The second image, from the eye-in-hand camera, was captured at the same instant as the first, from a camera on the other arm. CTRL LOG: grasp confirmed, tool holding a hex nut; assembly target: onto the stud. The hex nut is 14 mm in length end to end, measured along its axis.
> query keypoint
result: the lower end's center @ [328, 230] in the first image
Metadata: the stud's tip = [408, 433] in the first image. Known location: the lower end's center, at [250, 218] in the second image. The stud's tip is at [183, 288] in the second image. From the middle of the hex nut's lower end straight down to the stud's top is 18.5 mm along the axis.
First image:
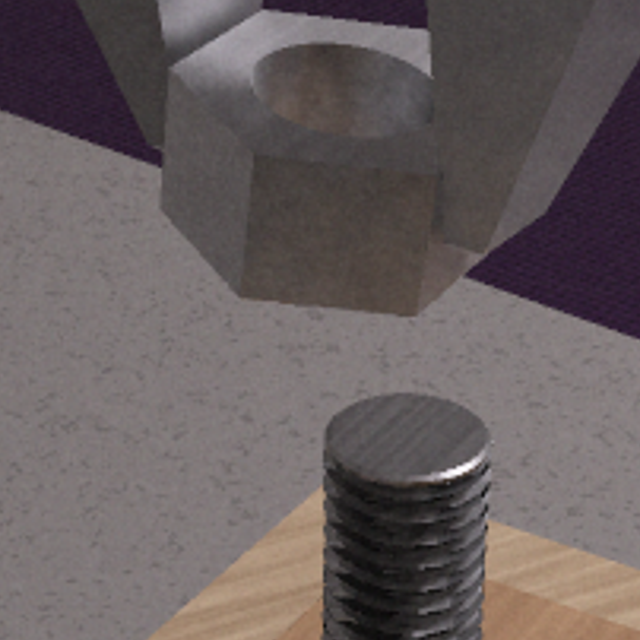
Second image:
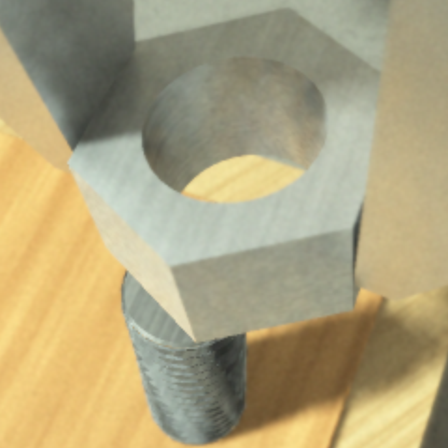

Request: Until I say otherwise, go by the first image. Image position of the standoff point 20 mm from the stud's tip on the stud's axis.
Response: [414, 233]
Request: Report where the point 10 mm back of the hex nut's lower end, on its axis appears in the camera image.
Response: [341, 127]
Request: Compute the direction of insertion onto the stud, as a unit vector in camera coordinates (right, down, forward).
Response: [-0.03, 0.79, 0.61]
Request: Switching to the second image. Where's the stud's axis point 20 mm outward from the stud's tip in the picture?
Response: [171, 194]
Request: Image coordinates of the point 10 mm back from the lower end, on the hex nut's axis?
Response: [238, 153]
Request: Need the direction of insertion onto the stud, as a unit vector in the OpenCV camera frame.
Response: [0.02, 0.41, 0.91]
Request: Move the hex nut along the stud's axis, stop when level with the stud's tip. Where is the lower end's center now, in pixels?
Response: [248, 302]
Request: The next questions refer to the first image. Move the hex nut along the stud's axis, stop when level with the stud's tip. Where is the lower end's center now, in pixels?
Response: [327, 414]
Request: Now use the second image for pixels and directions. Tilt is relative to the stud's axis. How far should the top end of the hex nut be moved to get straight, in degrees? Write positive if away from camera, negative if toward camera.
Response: -4°
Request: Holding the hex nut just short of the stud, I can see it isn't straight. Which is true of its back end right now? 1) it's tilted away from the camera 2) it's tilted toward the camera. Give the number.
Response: 1
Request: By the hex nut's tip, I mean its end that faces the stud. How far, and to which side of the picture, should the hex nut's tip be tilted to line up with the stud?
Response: 7° to the left
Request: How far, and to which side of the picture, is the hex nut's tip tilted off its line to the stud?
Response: 7° to the right
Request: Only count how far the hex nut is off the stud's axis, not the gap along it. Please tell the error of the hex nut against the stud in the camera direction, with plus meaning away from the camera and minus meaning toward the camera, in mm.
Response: -2 mm
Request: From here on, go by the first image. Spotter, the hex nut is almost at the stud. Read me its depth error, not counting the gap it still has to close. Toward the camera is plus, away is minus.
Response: -3 mm
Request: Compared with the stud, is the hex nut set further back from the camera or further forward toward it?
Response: Further back
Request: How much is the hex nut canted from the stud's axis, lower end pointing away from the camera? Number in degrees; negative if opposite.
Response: 4
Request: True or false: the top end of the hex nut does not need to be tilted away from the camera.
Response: False
